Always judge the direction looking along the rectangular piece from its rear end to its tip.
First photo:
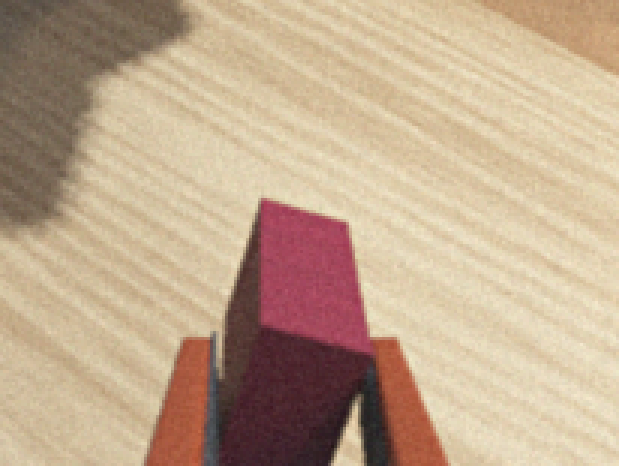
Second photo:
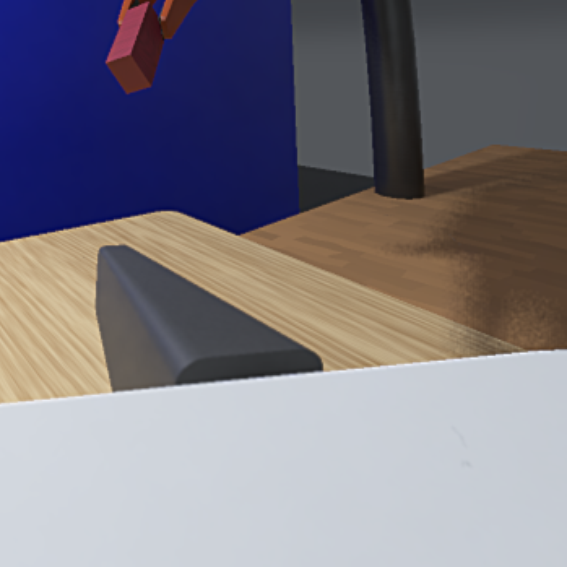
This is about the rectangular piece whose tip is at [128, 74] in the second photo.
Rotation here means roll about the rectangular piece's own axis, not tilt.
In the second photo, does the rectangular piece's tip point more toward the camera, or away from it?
toward
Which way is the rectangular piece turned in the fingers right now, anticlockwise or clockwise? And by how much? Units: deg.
clockwise, 17 degrees
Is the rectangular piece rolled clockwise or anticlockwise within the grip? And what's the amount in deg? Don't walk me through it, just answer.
clockwise, 17 degrees
